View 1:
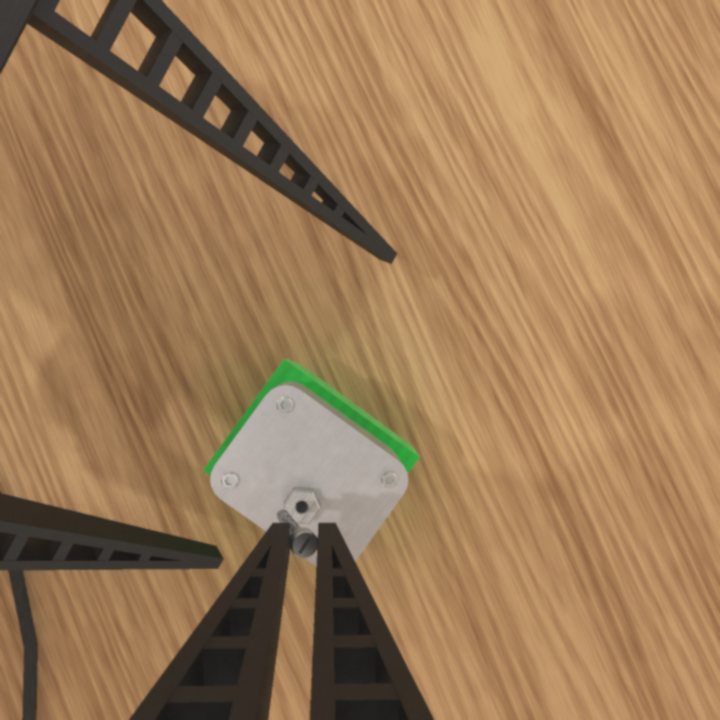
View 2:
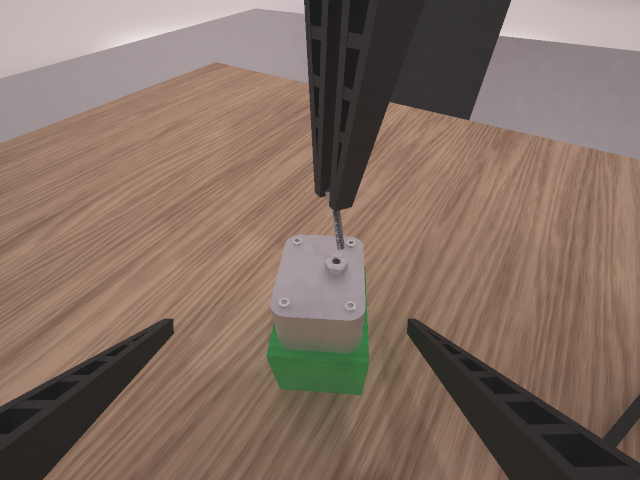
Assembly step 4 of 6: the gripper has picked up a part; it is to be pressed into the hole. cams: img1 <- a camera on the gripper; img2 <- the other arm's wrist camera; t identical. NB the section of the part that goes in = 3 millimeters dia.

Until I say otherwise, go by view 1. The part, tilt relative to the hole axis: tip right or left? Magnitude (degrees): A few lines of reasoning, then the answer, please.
Tip at [282, 515]
20 mm back along its center line: [302, 541]
If it were straight, that would be at [275, 540]
The difference has a component of 26.7 px right
At about 4.87 px/mm, that's 26.7 / 4.87 = 5.5 mm
Its tail end leans asin(5.5 / 20) = 16° that way, so its tip points left
So: 16 degrees left
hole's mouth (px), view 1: [301, 507]
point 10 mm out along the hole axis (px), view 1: [300, 517]
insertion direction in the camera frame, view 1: [-0.05, -0.01, 1.00]
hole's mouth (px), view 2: [336, 260]
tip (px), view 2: [341, 248]
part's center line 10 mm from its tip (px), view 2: [337, 224]
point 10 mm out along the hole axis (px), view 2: [336, 242]
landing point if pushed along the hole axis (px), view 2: [340, 268]
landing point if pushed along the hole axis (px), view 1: [285, 504]
